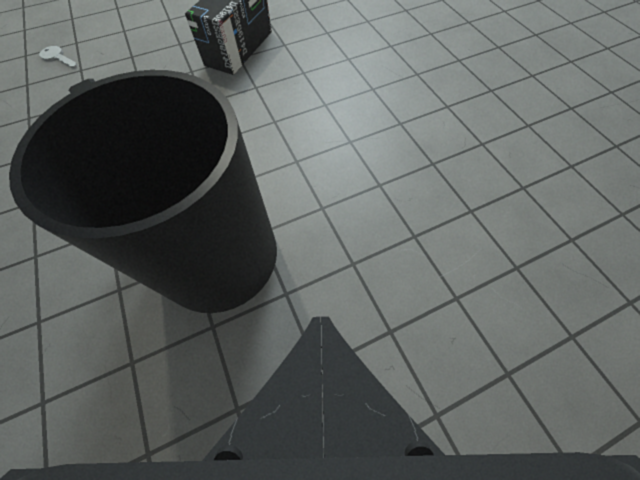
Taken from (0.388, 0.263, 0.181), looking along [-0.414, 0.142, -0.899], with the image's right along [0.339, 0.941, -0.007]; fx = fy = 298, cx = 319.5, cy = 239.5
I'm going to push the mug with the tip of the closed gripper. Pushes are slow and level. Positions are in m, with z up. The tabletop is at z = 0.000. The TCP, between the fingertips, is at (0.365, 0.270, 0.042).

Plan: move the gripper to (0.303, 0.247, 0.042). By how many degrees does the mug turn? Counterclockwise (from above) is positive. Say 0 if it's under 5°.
9

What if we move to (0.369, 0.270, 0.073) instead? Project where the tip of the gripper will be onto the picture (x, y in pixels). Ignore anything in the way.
(323, 320)

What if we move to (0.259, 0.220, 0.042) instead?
(176, 178)

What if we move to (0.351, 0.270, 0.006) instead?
(312, 313)
